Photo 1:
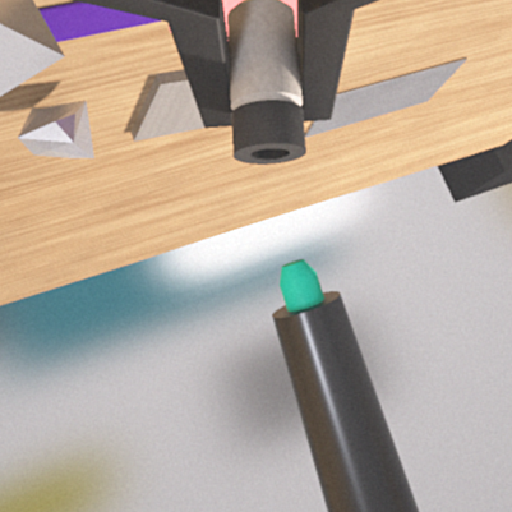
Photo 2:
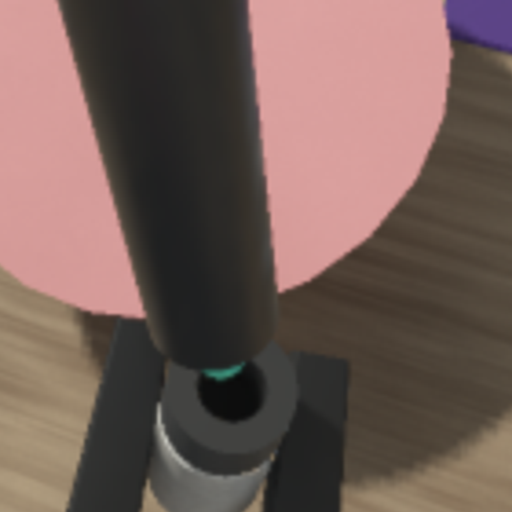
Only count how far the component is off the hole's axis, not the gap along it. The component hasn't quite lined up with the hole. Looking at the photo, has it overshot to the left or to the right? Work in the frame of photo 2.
It has overshot to the left.
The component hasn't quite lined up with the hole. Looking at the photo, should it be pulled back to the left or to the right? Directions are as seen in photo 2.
It should be pulled back to the right.
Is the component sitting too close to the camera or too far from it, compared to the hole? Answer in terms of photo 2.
Too close
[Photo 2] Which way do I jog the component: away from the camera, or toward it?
away
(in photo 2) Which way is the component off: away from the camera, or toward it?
toward
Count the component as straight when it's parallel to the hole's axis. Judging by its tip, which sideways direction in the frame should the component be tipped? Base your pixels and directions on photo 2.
Left
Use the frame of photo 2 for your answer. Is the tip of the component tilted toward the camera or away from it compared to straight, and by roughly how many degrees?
Toward the camera, 11°
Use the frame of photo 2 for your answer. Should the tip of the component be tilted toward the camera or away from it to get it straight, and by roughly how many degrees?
Away from the camera, 11°
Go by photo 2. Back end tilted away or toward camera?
away
